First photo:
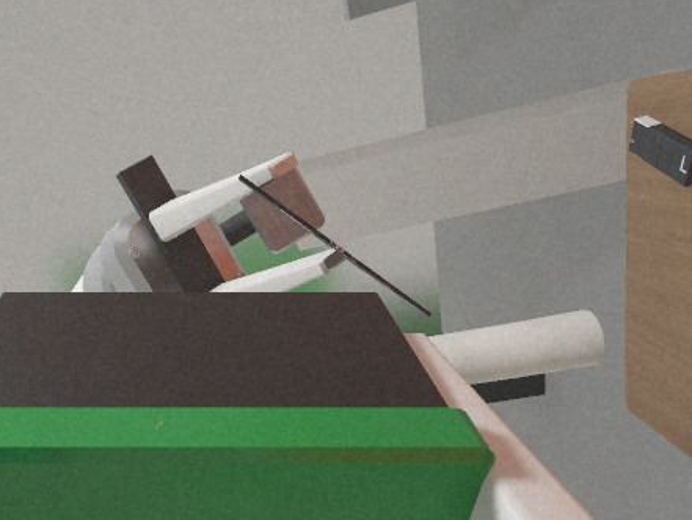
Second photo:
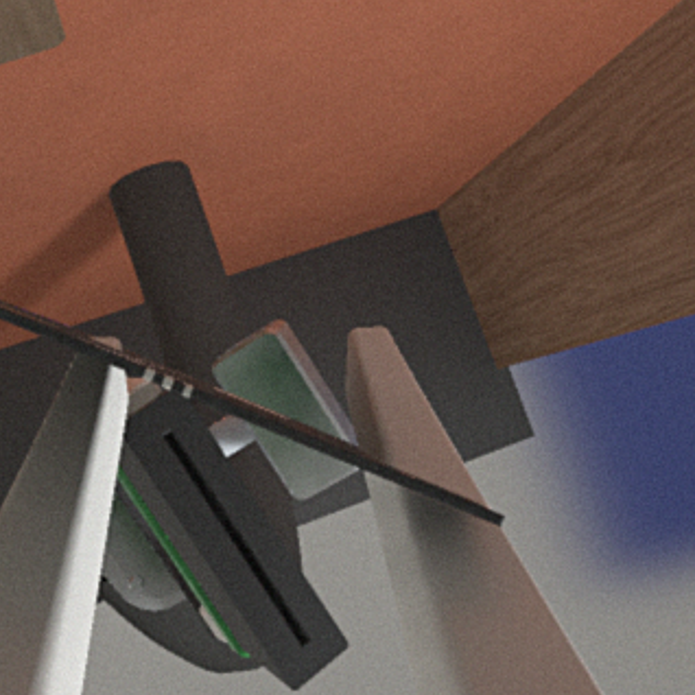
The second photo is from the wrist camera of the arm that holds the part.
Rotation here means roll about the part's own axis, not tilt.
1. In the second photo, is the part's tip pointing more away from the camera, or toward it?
away
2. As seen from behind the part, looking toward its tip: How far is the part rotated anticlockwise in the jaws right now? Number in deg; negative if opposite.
-24.7
